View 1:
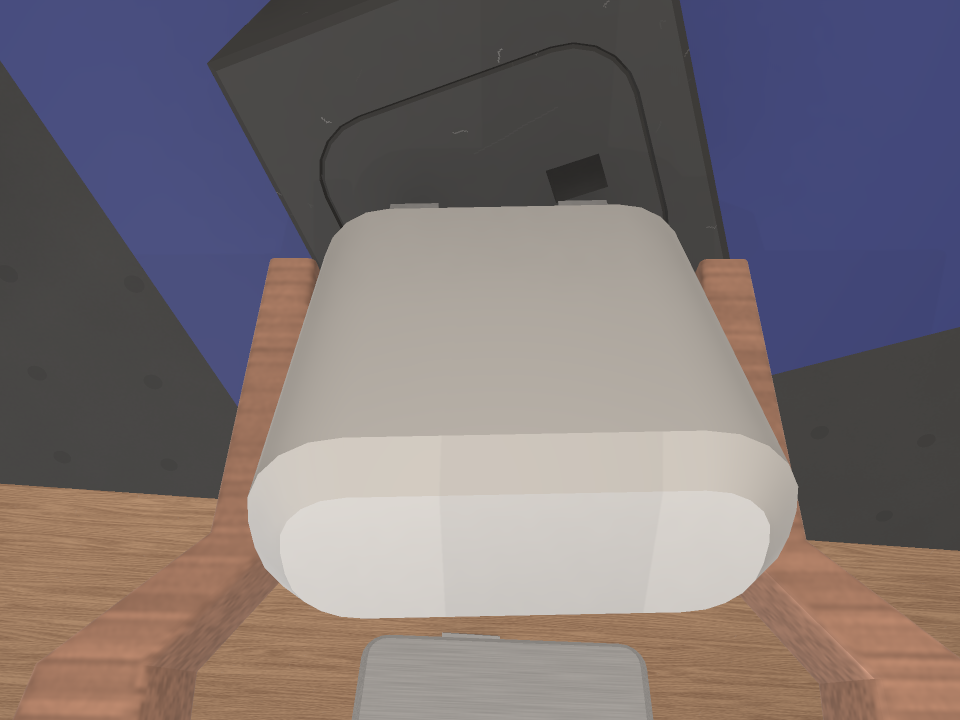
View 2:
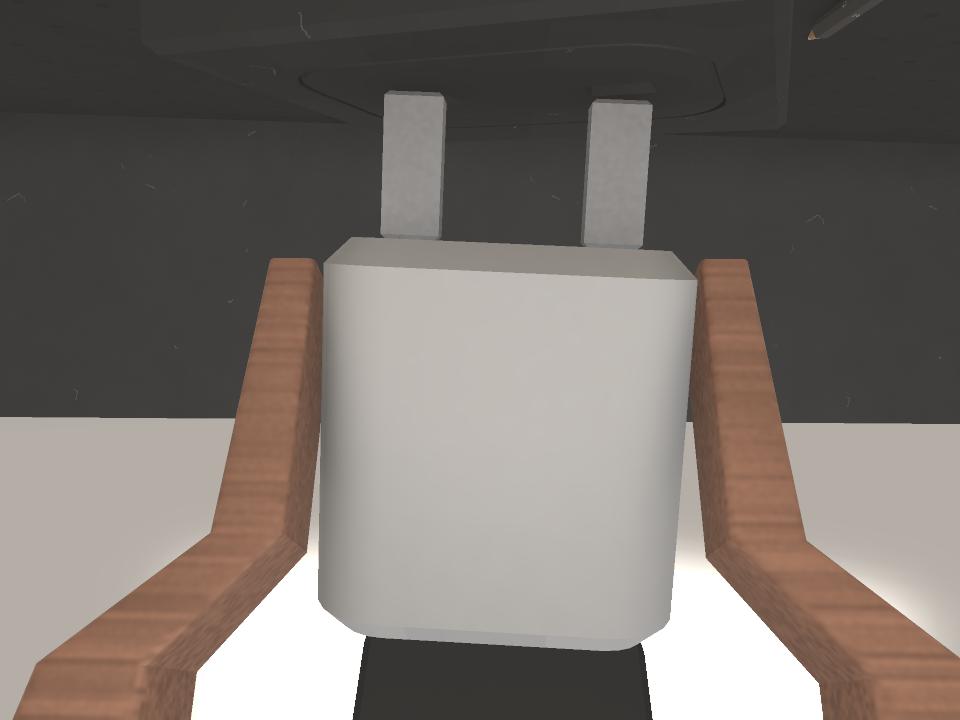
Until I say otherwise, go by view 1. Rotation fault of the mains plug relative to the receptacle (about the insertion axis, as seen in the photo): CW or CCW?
CW
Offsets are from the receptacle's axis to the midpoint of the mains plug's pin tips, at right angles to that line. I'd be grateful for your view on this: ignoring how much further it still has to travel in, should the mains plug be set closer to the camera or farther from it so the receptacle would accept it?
closer
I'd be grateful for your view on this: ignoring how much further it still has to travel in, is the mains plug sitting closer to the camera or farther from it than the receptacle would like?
farther
